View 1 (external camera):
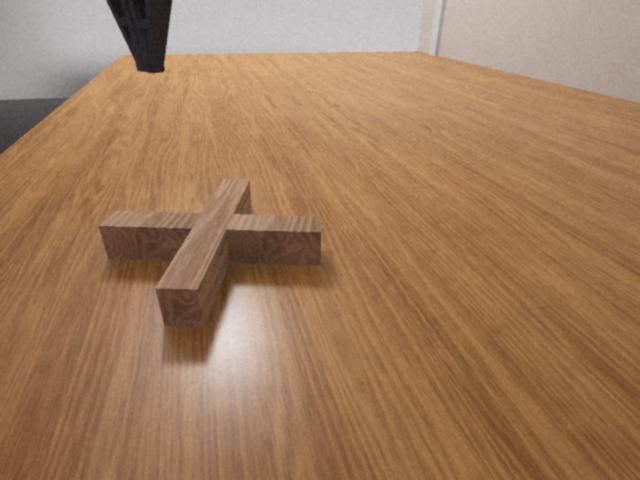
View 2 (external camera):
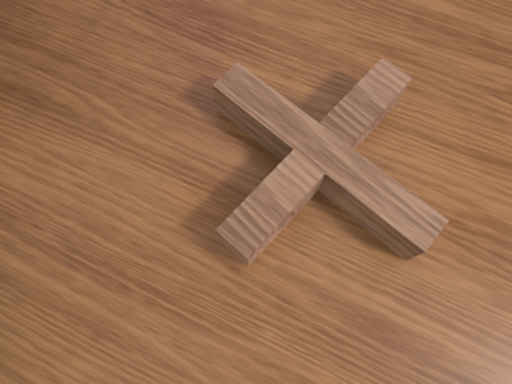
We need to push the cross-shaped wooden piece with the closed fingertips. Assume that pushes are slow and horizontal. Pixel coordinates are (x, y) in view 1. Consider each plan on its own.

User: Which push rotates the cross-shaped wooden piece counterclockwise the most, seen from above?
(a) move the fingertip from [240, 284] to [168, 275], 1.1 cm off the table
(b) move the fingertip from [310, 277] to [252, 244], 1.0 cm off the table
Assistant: (b)

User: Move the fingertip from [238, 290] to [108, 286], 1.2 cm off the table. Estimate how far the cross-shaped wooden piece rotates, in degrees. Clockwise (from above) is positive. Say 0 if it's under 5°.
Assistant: 41

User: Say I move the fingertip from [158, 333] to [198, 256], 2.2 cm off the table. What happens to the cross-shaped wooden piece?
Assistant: It slides along with almost no turn.

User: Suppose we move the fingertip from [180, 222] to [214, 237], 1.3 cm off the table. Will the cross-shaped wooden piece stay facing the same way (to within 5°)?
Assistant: Yes.

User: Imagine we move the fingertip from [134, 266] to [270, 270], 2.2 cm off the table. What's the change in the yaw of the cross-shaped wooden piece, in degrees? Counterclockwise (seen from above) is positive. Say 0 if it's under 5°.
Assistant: 38

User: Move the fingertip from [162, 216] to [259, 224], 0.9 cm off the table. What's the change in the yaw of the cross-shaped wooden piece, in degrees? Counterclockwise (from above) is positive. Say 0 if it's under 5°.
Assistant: -31

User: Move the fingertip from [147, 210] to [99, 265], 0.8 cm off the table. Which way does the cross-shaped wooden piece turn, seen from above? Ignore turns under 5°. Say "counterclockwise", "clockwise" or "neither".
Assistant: counterclockwise

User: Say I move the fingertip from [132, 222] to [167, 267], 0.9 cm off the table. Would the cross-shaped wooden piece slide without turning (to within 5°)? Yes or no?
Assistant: No

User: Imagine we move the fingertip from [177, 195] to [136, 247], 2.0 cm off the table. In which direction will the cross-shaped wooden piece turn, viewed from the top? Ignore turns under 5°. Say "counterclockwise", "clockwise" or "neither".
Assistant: counterclockwise

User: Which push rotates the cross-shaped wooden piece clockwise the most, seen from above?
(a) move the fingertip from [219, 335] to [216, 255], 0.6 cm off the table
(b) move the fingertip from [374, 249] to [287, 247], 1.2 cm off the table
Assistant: (a)
